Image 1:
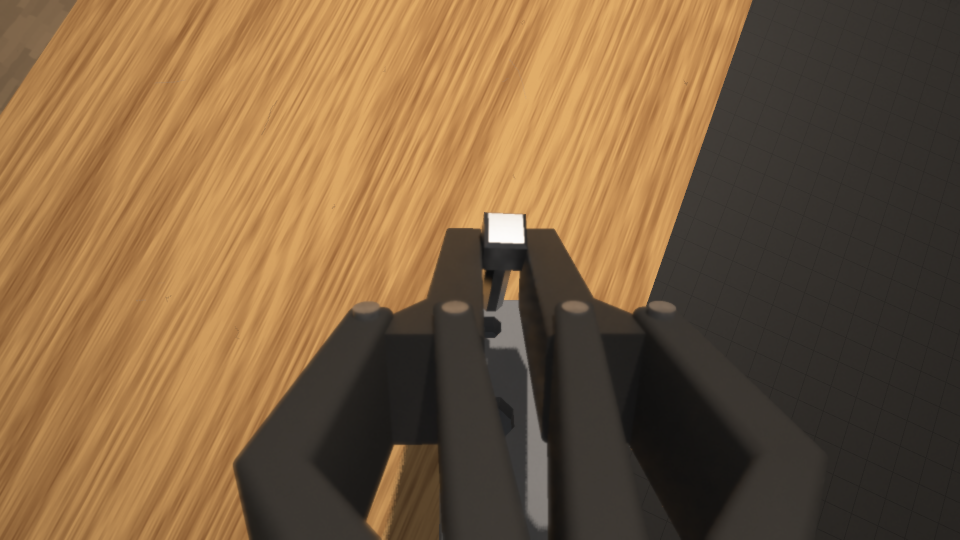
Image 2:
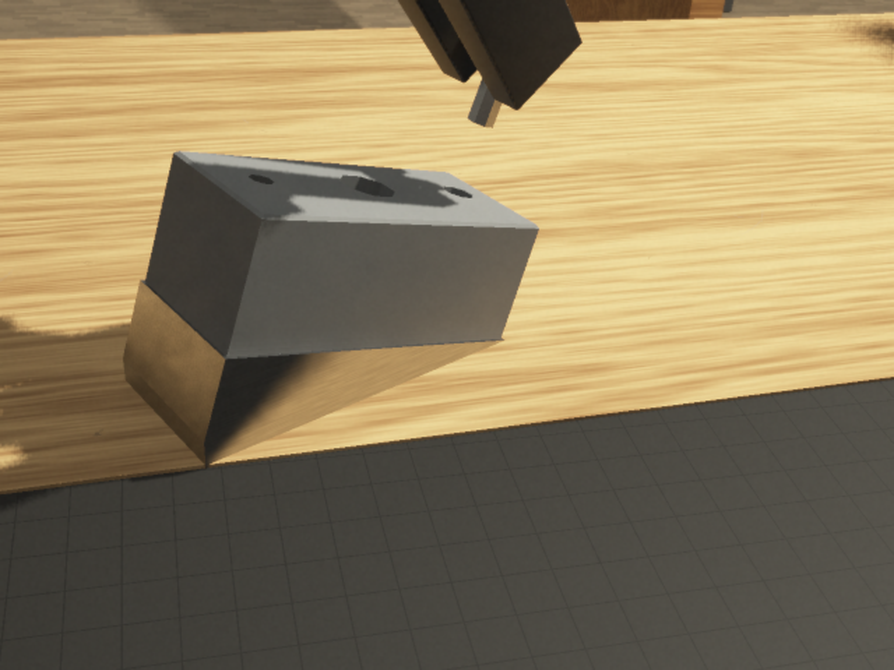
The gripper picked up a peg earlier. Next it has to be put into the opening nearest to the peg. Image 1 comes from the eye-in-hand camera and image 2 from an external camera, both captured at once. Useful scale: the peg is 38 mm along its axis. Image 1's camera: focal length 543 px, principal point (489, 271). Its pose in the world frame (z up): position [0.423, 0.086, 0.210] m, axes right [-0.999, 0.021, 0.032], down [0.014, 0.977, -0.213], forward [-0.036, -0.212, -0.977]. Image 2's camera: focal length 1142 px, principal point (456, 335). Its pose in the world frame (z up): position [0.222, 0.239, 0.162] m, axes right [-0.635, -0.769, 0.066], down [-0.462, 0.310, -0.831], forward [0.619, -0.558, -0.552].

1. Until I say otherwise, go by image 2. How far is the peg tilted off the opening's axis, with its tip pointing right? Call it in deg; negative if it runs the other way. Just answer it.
-3
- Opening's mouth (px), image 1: (489, 327)
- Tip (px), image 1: (490, 301)
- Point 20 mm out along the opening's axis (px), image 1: (491, 299)
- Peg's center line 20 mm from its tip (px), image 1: (497, 267)
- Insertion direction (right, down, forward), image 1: [-0.02, 0.50, 0.87]
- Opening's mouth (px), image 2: (457, 191)
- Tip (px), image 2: (480, 122)
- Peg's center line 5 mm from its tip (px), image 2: (487, 103)
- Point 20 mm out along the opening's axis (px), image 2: (481, 116)
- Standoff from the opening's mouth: 18.4 mm
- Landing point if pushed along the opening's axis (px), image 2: (458, 191)
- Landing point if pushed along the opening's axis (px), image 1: (489, 326)
